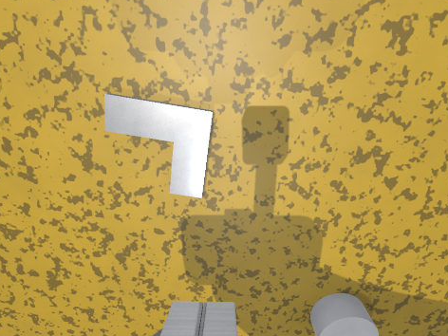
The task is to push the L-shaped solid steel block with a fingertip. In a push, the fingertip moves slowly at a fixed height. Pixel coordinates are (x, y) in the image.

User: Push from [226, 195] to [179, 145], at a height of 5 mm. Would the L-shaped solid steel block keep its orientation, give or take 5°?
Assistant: No
